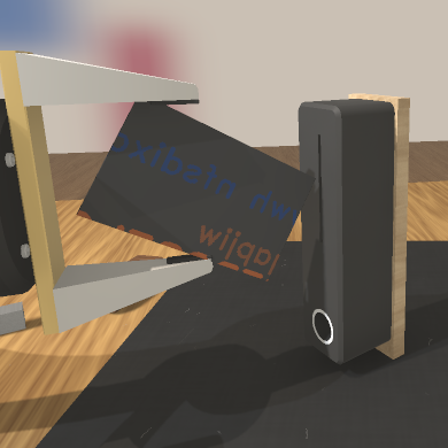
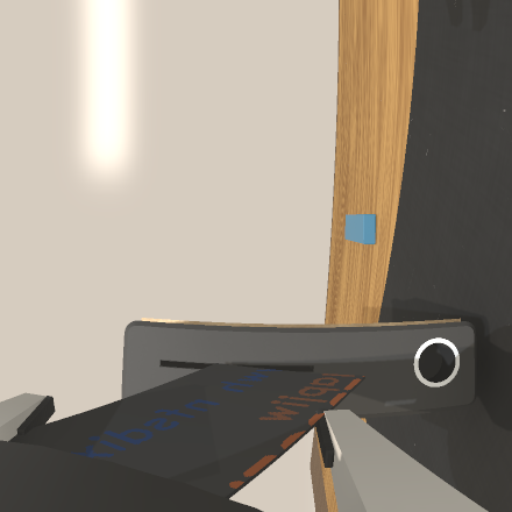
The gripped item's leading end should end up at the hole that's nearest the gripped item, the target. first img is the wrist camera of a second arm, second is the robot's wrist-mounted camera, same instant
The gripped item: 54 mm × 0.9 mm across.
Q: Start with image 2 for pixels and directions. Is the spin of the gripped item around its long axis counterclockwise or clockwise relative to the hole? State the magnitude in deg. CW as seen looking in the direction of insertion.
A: Counterclockwise, 1 deg

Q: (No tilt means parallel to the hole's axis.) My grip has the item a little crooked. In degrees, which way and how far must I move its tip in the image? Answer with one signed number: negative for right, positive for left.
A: 31°

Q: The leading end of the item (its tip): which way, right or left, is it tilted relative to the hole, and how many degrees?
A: Right, 31°

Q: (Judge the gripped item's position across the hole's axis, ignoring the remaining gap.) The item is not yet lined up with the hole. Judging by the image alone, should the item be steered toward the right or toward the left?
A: Toward the left

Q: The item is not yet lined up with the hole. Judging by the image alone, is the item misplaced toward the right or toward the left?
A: Toward the right

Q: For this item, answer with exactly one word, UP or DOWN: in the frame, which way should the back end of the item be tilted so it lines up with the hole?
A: UP

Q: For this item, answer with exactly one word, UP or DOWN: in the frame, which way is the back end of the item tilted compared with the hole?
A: DOWN

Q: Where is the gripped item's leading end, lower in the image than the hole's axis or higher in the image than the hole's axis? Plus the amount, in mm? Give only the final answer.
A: 0 mm

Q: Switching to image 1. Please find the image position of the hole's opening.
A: (319, 190)

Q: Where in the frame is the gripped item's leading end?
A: (291, 229)

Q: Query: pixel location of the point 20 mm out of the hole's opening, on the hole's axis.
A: (285, 197)

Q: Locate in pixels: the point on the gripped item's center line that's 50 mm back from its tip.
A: (194, 188)

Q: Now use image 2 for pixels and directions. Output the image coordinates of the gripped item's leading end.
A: (285, 371)

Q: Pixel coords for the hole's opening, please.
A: (236, 367)

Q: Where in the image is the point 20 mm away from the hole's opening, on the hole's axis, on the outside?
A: (233, 372)

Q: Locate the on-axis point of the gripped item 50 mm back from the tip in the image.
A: (187, 425)

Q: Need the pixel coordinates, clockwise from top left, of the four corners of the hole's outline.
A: (161, 360), (312, 365), (312, 371), (161, 366)

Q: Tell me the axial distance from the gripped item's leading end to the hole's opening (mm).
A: 17 mm

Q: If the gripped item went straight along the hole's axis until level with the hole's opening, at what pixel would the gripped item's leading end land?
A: (282, 367)

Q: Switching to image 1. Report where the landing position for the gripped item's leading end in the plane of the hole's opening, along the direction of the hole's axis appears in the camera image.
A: (320, 221)
